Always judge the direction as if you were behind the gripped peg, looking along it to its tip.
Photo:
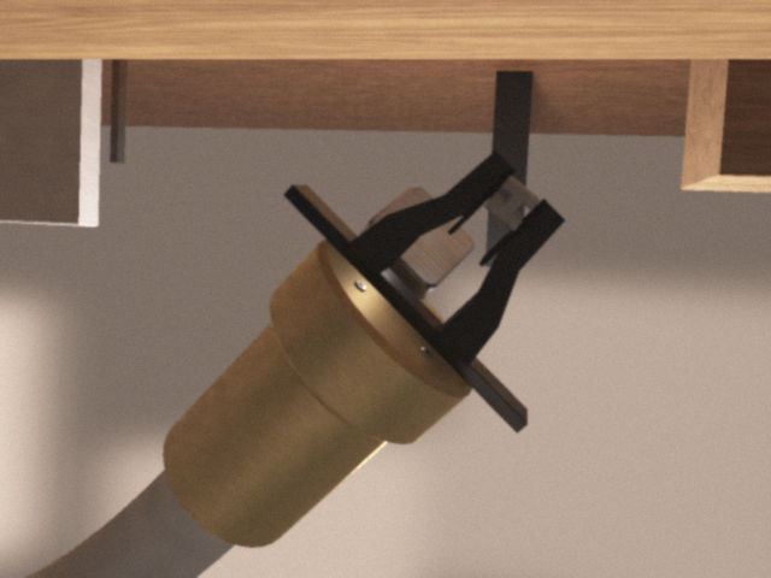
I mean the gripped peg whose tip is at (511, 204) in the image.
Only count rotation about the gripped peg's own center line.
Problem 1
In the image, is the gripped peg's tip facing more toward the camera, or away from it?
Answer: toward
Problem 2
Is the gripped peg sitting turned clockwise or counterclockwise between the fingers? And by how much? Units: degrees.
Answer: clockwise, 5°
